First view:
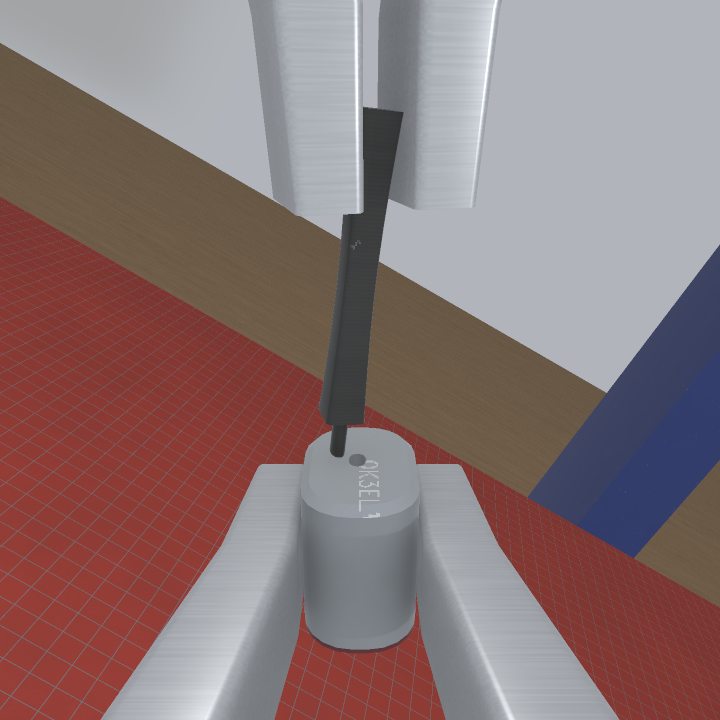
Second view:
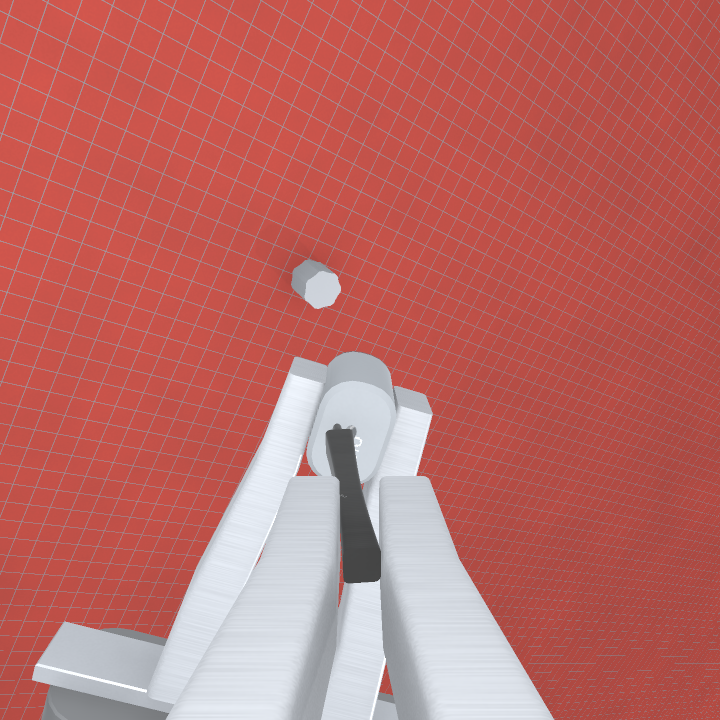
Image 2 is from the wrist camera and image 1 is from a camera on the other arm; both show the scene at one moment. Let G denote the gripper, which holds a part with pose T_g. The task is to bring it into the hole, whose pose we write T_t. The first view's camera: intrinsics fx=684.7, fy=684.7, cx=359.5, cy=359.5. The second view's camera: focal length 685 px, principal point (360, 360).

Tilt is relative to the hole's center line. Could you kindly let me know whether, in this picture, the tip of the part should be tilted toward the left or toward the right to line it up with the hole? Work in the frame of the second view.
The tip should be tilted toward the right.
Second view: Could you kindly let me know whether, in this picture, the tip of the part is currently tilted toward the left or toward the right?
The tip is tilted toward the left.
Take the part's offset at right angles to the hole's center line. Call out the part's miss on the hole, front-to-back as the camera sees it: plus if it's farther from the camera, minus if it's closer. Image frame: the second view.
-1 mm
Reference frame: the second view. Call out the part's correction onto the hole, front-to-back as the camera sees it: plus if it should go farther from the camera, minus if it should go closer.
+1 mm
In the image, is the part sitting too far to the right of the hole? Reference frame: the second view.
No
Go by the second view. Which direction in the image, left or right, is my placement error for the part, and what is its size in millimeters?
Left, 3 mm
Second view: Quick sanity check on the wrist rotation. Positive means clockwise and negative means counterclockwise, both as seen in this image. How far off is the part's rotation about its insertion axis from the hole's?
-17°
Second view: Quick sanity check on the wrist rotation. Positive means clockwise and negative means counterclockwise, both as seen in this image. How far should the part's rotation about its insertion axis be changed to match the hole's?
17°
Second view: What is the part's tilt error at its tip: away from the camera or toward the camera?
The tip is off by 2° toward the camera.
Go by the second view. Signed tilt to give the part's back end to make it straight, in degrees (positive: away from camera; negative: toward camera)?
-2°
